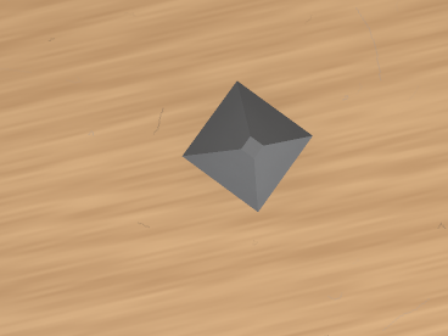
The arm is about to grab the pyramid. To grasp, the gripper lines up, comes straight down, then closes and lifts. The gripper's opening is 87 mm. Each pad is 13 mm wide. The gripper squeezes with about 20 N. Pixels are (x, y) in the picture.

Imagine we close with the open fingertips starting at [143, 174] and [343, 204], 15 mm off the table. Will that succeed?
No
